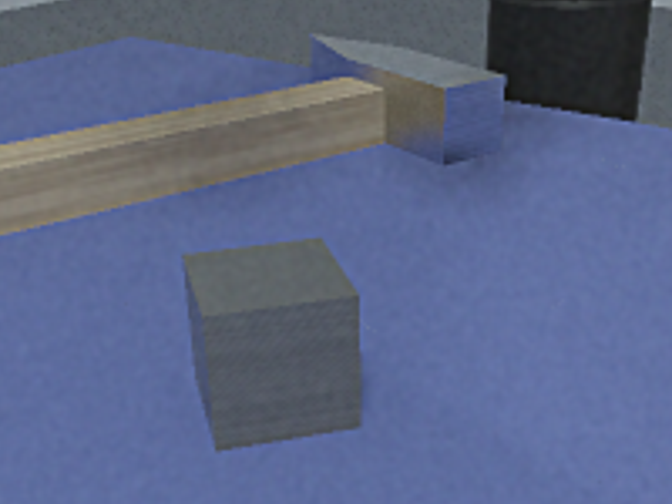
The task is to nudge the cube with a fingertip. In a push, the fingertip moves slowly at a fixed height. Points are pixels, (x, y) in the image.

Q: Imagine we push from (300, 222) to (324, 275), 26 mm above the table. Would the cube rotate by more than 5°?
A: Yes.
